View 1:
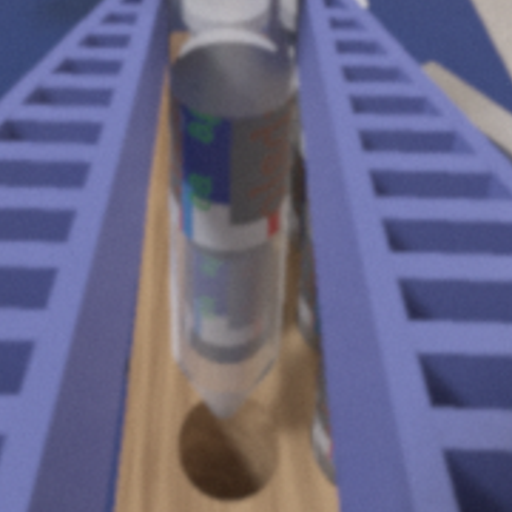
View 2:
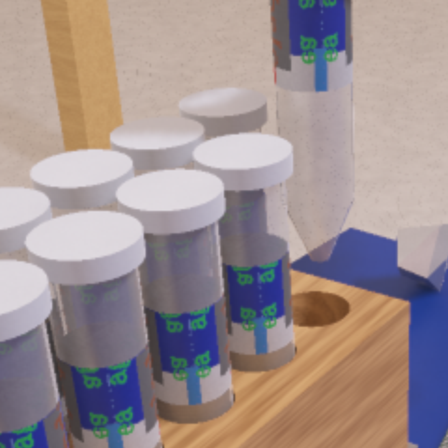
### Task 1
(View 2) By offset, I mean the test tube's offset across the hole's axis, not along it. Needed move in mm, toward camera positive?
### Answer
1.3 mm
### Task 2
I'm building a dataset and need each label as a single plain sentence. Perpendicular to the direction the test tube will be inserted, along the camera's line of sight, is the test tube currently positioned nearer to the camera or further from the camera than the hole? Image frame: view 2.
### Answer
It is positioned further from the camera.
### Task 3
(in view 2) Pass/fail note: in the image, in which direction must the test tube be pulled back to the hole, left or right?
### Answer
Left
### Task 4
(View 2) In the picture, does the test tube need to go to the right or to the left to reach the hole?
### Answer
It needs to go to the left.
